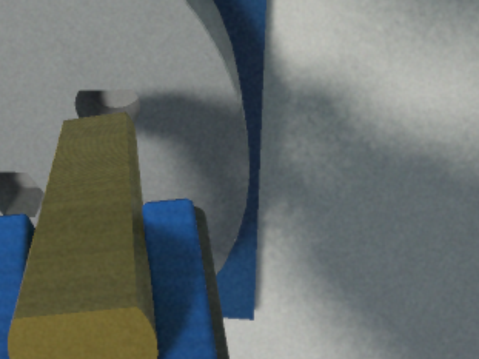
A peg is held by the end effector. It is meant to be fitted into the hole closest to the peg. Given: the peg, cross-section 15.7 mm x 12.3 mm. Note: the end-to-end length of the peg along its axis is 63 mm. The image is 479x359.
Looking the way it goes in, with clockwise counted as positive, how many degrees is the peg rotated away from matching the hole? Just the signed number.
-4.8
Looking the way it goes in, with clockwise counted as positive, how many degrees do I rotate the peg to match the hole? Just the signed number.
+4.8
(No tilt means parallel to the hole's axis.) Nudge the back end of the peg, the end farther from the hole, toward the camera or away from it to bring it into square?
Away from it
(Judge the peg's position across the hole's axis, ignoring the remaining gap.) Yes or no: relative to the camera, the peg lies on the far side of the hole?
No
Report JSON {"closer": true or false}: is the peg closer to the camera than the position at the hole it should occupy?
{"closer": true}
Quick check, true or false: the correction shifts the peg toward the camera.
False
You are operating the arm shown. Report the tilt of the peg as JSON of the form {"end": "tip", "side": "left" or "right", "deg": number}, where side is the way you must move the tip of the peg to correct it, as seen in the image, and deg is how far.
{"end": "tip", "side": "right", "deg": 3.5}
